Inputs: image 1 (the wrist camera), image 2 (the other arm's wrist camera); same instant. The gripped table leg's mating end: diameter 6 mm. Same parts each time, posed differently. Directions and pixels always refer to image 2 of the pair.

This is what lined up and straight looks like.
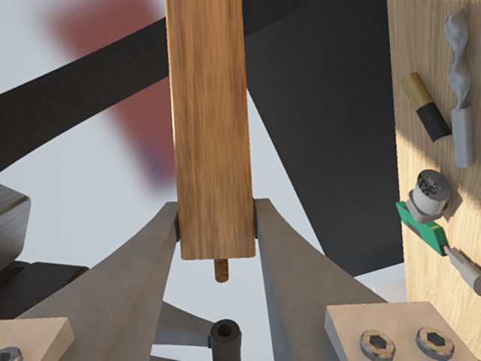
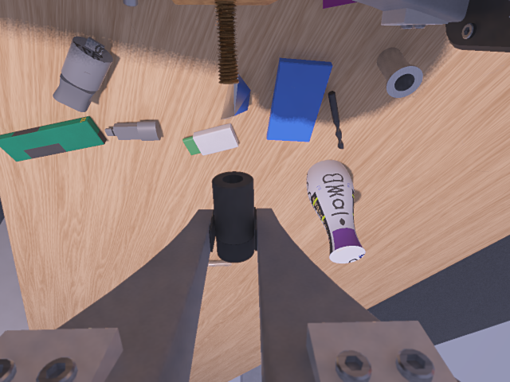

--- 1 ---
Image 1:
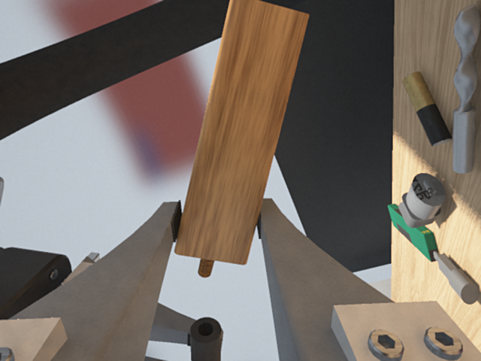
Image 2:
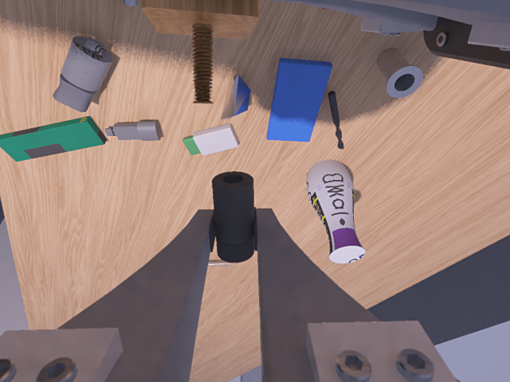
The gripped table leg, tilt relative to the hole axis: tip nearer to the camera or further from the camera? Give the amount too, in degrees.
nearer, 11 deg
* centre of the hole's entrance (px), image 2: (232, 178)

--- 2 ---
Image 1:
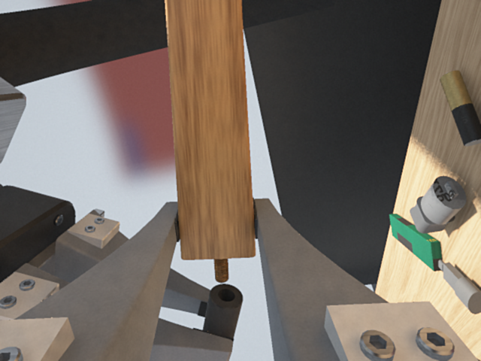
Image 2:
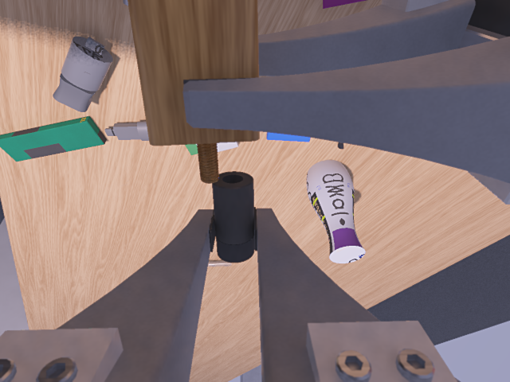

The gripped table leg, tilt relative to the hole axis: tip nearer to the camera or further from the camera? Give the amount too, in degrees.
further, 12 deg
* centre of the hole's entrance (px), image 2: (232, 178)

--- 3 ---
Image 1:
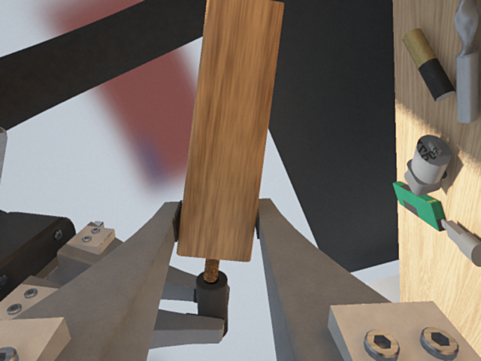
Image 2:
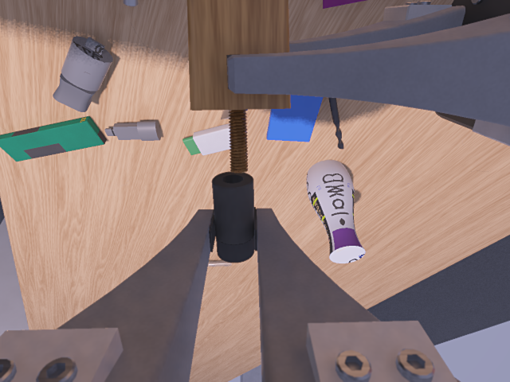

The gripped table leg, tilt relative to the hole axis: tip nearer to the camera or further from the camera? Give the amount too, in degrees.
nearer, 8 deg
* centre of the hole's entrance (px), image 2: (232, 178)

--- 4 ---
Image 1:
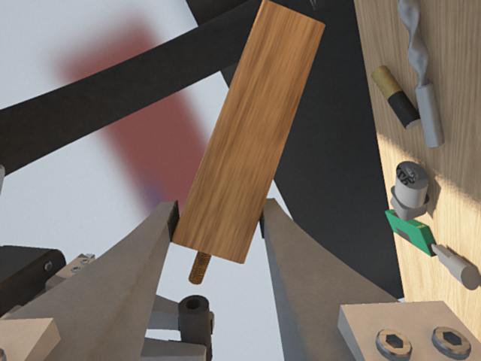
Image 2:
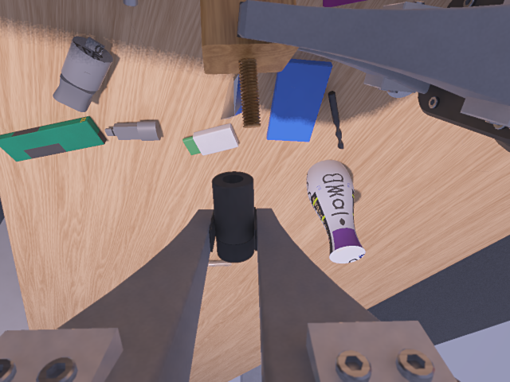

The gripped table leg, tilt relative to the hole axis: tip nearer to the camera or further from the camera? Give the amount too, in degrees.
nearer, 21 deg
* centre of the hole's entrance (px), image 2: (232, 178)

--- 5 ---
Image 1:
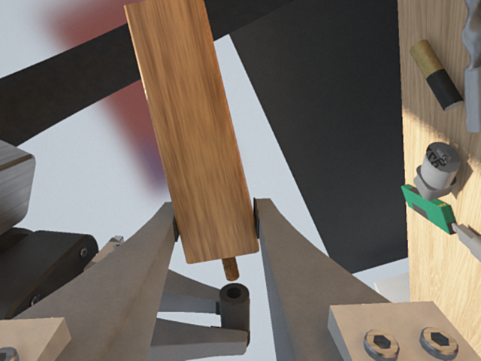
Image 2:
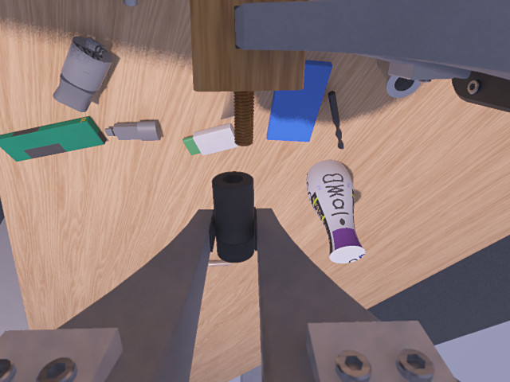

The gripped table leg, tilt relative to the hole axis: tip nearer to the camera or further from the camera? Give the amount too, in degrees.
further, 9 deg
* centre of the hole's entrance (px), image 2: (232, 178)
